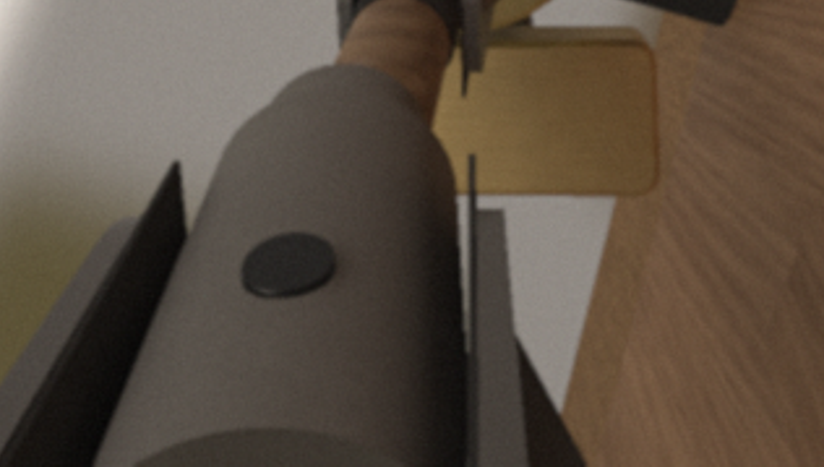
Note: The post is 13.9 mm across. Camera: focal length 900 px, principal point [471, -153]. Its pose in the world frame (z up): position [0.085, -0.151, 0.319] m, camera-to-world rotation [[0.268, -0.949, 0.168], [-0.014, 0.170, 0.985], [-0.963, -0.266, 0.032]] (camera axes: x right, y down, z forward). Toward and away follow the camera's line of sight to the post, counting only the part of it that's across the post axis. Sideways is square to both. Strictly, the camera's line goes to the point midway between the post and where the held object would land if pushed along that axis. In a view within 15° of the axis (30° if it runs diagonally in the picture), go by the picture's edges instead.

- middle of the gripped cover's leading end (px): [345, 141]
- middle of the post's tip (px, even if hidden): [373, 118]
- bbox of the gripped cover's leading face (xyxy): [260, 62, 429, 216]
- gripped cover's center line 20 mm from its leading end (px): [325, 261]
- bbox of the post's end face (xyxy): [327, 76, 419, 160]
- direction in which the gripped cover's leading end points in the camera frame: [-0.05, -0.20, 0.98]
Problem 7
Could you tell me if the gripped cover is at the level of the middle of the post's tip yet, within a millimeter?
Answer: no
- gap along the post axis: 6.2 mm
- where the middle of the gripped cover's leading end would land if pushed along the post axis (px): [356, 112]
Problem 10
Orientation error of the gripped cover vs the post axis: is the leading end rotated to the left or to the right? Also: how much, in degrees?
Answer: 6° left
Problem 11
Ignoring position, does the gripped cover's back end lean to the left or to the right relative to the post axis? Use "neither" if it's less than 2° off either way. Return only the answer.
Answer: right
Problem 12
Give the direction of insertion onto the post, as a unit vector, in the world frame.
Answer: [0.38, 0.93, 0.02]
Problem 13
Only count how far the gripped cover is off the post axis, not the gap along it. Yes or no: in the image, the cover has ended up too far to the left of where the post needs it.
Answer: Yes
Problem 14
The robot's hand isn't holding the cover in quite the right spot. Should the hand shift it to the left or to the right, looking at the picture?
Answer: It should shift it to the right.
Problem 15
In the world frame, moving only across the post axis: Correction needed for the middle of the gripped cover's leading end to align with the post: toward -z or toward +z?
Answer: -z
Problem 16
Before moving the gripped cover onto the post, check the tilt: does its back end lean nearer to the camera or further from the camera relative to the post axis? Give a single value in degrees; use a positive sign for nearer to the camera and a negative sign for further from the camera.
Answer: 2
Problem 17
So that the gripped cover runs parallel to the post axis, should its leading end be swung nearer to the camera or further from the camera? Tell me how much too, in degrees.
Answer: 2° nearer
